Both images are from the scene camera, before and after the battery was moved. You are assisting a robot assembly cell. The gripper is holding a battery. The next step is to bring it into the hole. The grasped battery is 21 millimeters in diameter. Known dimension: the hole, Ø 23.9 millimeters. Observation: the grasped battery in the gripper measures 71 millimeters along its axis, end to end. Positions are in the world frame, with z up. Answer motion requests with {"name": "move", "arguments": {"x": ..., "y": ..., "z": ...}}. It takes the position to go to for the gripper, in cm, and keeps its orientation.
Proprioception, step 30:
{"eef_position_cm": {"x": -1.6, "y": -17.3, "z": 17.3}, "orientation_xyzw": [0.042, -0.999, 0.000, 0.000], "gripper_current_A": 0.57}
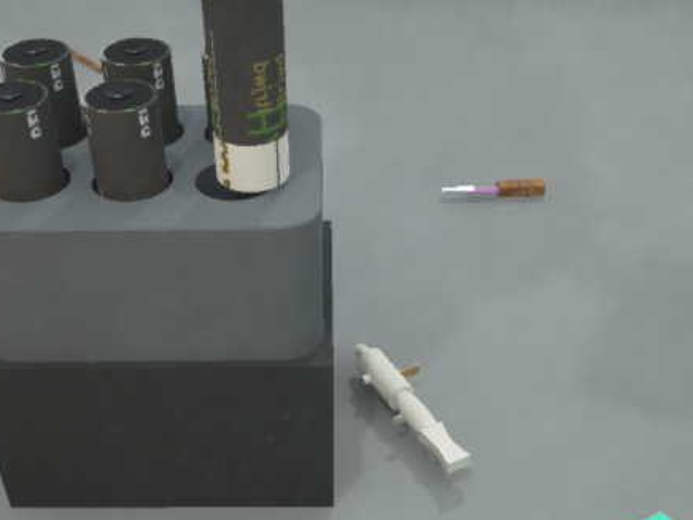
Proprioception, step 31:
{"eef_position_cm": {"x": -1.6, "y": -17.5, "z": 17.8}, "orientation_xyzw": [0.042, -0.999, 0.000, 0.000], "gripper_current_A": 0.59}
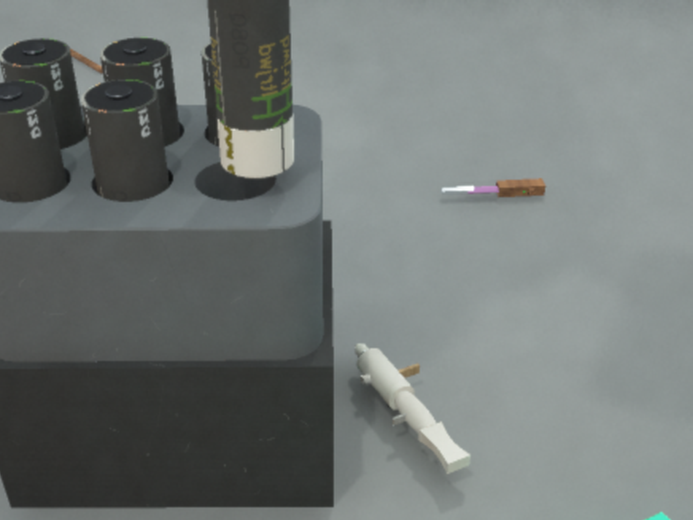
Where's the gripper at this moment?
{"x": -1.6, "y": -17.5, "z": 17.8}
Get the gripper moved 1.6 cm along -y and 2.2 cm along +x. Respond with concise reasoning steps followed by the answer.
Now at {"x": -1.6, "y": -17.5, "z": 17.8}
Move by {"x": 2.2, "y": -1.6, "z": 0.0}
x: -1.6 + 2.2 = 0.6
y: -17.5 - 1.6 = -19.1
z: 17.8 + 0.0 = 17.8
Answer: {"name": "move", "arguments": {"x": 0.6, "y": -19.1, "z": 17.8}}
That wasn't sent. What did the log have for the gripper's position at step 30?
{"x": -1.6, "y": -17.3, "z": 17.3}
